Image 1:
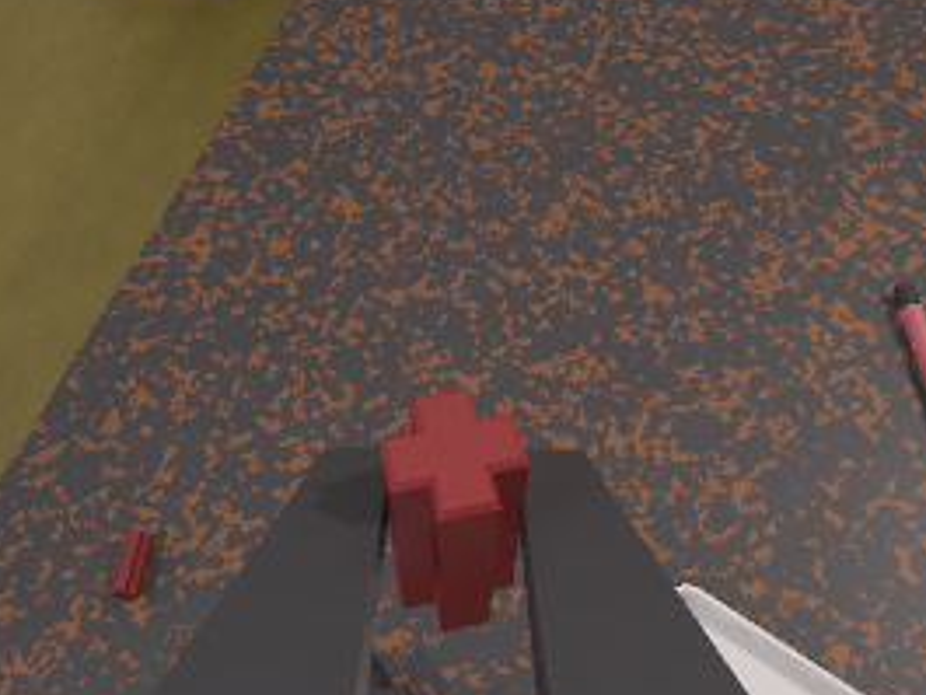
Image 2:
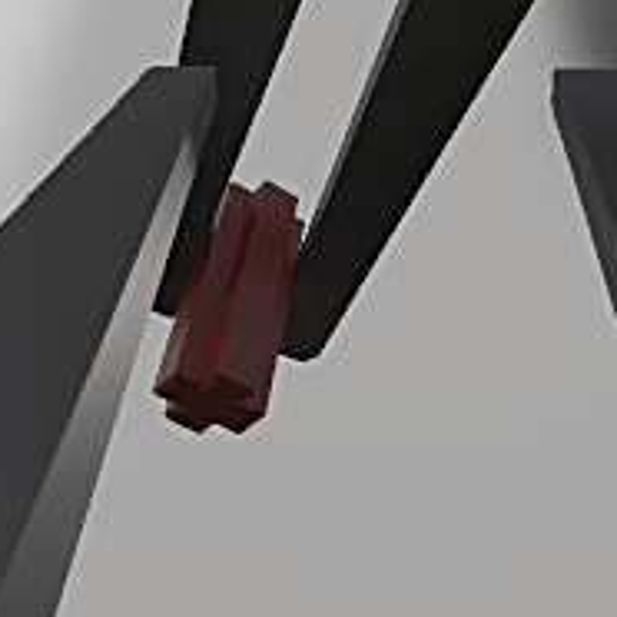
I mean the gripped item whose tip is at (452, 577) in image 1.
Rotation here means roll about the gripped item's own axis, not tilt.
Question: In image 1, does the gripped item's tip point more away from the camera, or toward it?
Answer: Away

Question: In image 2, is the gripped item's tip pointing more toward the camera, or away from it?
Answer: Toward

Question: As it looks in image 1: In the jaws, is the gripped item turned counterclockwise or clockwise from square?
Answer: Counterclockwise
